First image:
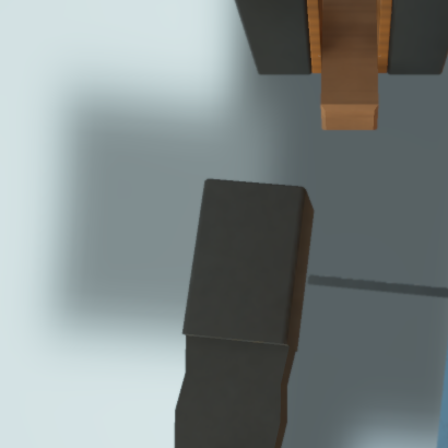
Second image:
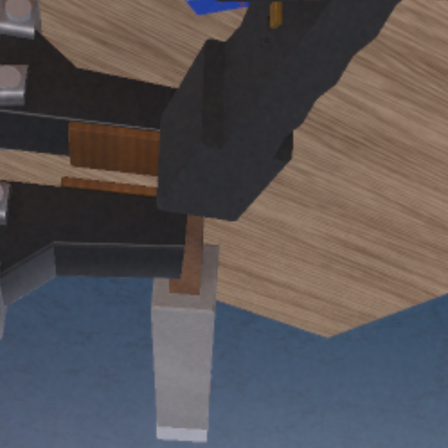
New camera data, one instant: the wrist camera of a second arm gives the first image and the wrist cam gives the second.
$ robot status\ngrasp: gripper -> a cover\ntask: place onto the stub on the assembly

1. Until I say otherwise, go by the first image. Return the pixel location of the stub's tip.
(349, 120)
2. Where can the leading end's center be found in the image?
(262, 194)
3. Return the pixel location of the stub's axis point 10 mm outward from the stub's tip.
(349, 170)
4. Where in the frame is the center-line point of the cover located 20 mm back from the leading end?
(245, 316)
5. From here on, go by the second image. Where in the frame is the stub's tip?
(187, 134)
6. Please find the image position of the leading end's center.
(199, 168)
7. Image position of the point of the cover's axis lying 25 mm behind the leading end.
(250, 97)
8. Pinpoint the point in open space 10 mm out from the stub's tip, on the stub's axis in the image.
(188, 100)
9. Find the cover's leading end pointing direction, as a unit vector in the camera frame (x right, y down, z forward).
[-0.40, 0.24, 0.88]
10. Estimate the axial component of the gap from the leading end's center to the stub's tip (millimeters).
13 mm
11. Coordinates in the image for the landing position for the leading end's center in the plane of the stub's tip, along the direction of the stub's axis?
(197, 209)
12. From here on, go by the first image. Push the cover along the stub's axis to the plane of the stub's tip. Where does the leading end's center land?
(266, 130)
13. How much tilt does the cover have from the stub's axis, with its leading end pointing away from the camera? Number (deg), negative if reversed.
-16
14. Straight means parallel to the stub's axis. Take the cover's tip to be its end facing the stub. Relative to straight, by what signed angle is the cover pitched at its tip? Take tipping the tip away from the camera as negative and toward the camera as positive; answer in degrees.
+16°
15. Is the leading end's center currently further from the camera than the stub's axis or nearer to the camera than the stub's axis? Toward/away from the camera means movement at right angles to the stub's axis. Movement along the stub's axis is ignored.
further
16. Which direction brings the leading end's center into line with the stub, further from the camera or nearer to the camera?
nearer
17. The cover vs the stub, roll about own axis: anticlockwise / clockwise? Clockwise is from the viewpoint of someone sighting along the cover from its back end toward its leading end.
anticlockwise
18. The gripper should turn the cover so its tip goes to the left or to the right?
So the tip goes to the left.
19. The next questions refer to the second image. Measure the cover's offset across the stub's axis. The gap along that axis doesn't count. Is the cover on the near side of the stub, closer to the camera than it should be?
Yes
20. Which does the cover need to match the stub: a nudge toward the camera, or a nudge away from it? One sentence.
It needs a nudge away from the camera.
